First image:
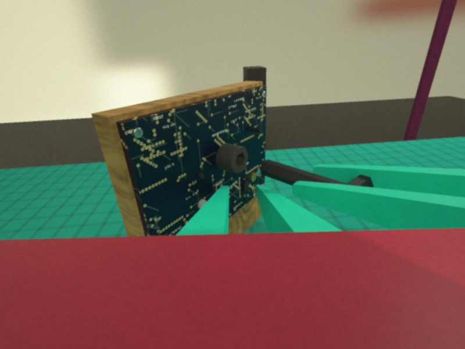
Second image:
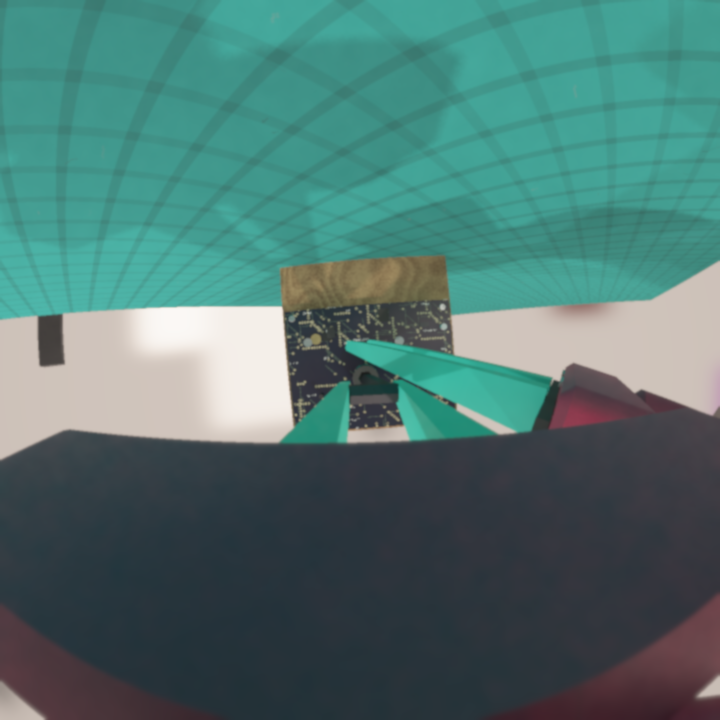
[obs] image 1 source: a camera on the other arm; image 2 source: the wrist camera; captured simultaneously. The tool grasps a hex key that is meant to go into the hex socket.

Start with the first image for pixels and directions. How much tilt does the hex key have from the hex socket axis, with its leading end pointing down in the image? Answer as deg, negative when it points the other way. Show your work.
Leading end at (264, 166)
20 mm back along its center line: (293, 176)
If it were straight, that would be at (295, 174)
The difference has a component of 2.3 px down in the image
At about 1.82 px/mm, that's 2.3 / 1.82 = 1.3 mm
Its tail end leans asin(1.3 / 20) = 4° that way, so its leading end points up in the image
So: -4
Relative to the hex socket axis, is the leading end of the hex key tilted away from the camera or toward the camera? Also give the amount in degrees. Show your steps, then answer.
If it were straight, the hex key would be seen about 63° from end-on
It's seen about 55° from end-on
Its tail end leans 63 - 55 = 8° toward the camera, so its leading end points away from the camera
So: away, 8°
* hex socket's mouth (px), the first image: (240, 160)
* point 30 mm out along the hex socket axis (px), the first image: (283, 170)
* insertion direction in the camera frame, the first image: [-0.80, -0.24, 0.55]
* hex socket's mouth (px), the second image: (365, 378)
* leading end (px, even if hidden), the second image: (367, 381)
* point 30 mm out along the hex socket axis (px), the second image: (366, 383)
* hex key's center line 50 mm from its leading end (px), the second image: (386, 392)
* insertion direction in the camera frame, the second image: [0.00, -0.07, 1.00]
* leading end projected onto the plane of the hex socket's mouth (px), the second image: (366, 378)
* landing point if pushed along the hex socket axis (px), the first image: (239, 160)
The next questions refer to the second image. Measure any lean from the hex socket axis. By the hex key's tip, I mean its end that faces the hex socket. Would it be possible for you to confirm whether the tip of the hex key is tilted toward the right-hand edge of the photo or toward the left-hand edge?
It is tilted toward the left-hand edge.
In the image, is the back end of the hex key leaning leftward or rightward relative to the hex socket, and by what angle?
Rightward, 9°
